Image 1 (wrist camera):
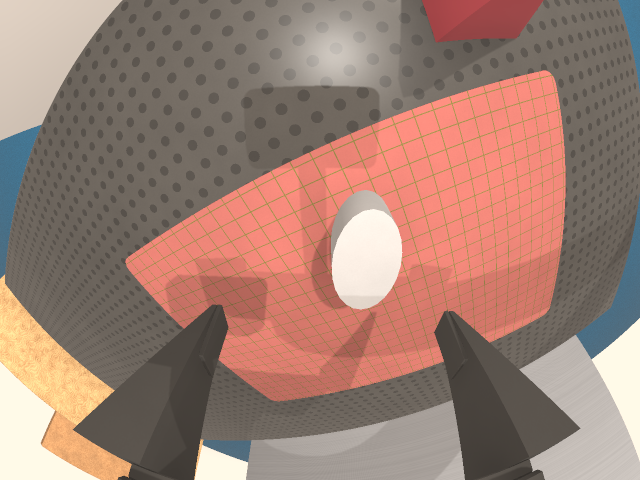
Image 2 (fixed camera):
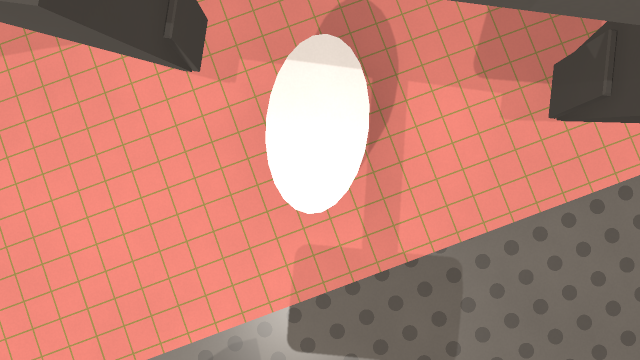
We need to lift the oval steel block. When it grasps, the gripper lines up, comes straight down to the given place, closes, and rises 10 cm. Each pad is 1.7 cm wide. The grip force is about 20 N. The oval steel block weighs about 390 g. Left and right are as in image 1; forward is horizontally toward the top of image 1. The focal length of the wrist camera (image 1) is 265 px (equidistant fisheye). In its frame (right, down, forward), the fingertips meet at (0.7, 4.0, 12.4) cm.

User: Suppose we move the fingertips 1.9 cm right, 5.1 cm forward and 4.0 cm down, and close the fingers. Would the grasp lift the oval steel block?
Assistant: No
